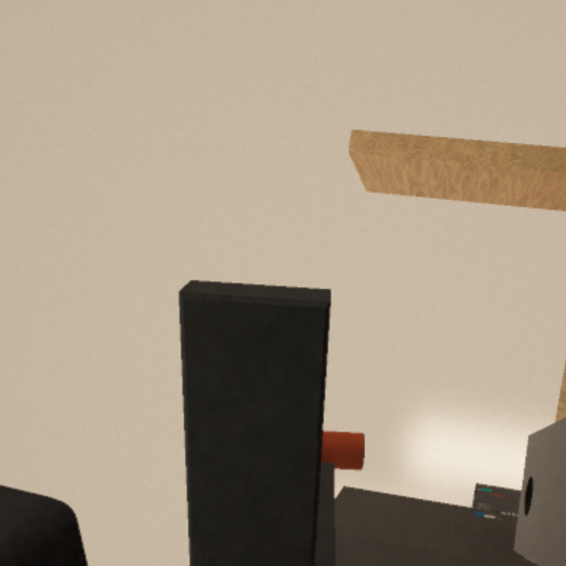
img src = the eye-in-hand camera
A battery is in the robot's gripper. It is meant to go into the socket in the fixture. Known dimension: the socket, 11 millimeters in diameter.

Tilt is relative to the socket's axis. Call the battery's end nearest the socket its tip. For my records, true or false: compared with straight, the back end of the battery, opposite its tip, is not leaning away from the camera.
True
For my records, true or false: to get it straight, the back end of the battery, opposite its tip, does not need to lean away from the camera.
False
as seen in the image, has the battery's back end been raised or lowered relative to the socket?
it's been lowered.
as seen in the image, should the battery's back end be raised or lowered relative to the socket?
it should be raised.
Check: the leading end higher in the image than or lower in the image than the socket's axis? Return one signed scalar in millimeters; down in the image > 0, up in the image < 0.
-4.8
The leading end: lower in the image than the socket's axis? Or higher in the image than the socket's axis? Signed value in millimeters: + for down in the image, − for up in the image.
-4.8
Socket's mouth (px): (528, 496)
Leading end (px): (363, 451)
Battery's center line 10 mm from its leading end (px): (327, 449)
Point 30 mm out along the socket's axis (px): (418, 478)
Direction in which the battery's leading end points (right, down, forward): [1.00, 0.06, 0.05]
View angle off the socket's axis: 80 degrees
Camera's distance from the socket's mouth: 17.2 cm
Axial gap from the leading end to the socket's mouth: 46.3 mm
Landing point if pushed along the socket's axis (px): (532, 478)
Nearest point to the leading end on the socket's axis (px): (361, 468)
